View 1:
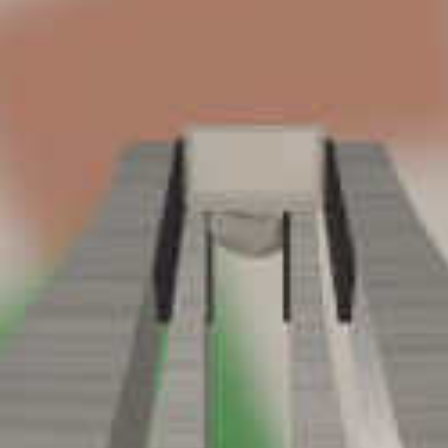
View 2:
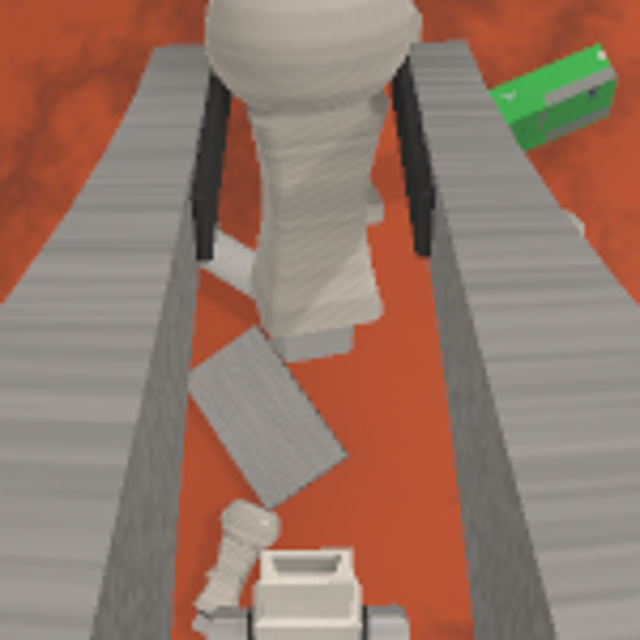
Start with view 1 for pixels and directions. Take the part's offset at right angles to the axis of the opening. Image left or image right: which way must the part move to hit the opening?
Image right
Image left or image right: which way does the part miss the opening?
Image left
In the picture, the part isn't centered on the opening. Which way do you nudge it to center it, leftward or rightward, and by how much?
Rightward, 2 mm
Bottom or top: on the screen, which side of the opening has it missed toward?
top
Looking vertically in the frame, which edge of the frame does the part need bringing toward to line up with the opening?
The bottom edge
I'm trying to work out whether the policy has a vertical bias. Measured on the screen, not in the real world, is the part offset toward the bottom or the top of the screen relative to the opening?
Top
